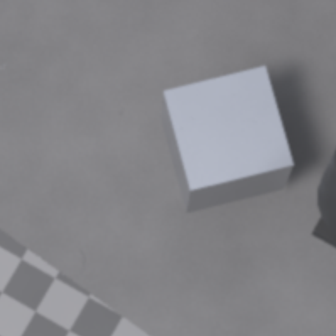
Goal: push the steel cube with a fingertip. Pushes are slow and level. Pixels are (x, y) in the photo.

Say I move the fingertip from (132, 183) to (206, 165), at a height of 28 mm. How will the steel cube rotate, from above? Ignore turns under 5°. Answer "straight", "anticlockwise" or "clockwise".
anticlockwise
